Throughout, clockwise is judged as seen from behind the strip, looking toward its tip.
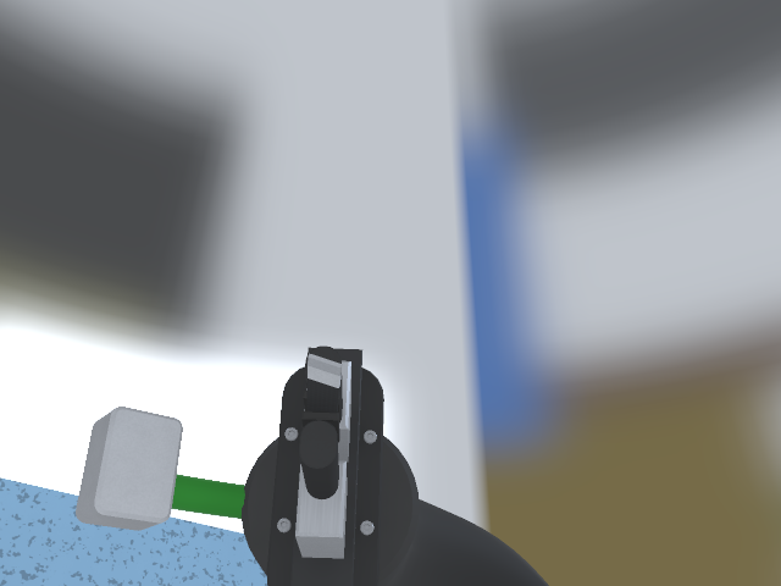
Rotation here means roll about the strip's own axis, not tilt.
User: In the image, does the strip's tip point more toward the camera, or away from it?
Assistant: Toward
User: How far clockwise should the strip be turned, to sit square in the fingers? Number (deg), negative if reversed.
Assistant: 17.9
